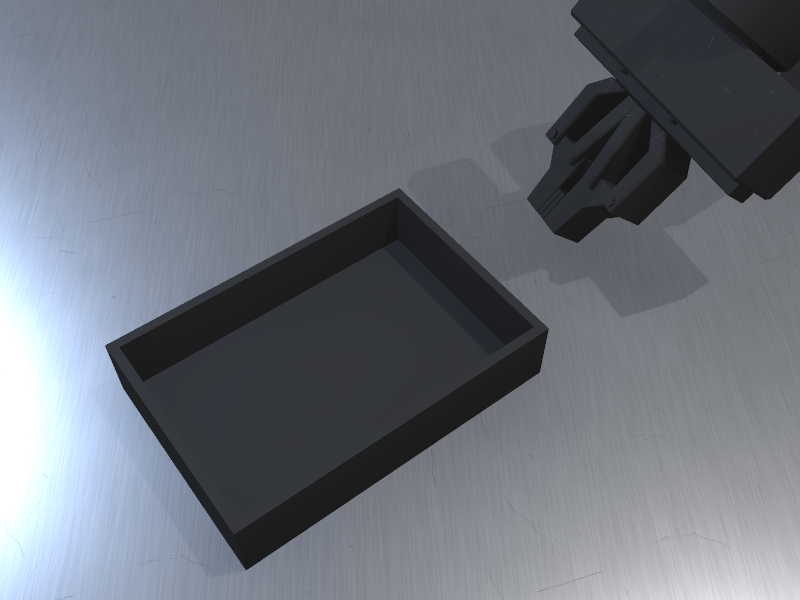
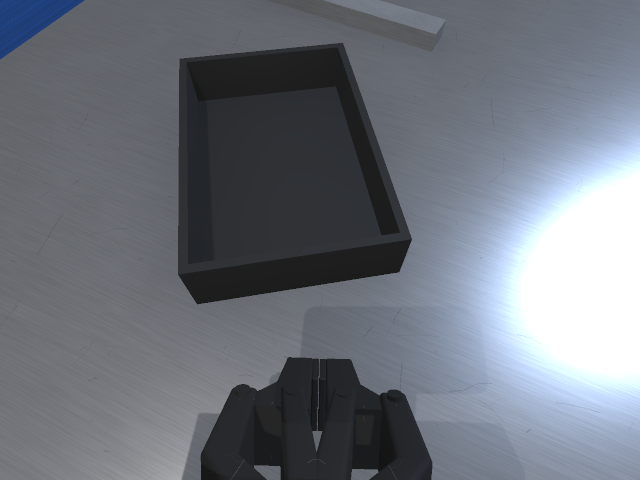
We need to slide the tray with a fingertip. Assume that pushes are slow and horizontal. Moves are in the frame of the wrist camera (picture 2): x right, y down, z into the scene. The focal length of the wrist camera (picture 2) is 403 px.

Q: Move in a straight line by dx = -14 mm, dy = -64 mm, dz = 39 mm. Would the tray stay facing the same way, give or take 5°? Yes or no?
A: Yes

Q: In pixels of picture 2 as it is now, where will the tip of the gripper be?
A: (289, 215)

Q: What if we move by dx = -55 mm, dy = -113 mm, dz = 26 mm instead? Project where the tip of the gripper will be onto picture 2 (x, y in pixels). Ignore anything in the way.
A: (192, 99)

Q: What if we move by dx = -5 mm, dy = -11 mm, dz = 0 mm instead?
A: (305, 353)

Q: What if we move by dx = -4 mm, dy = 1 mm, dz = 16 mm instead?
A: (309, 370)

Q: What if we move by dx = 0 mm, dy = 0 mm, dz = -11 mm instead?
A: (318, 394)
